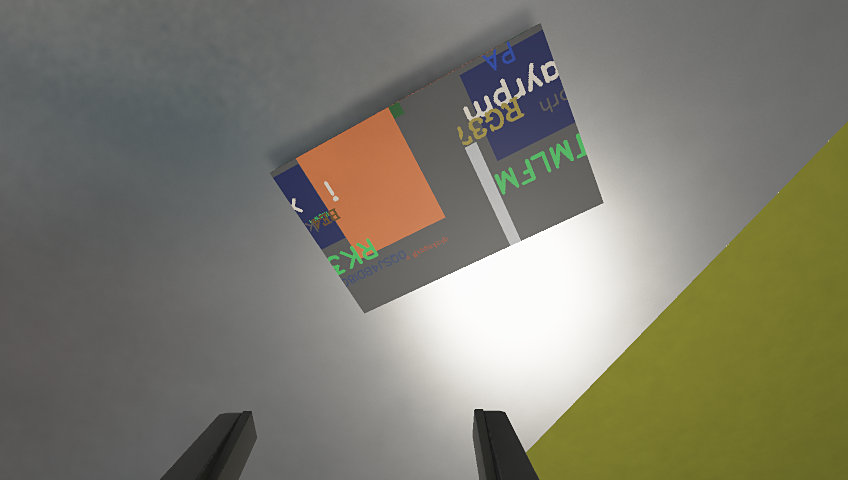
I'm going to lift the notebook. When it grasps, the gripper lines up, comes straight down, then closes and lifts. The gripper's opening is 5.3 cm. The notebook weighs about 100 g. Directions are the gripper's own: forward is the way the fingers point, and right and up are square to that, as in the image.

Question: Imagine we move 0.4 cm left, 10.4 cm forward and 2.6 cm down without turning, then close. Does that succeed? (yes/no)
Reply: no
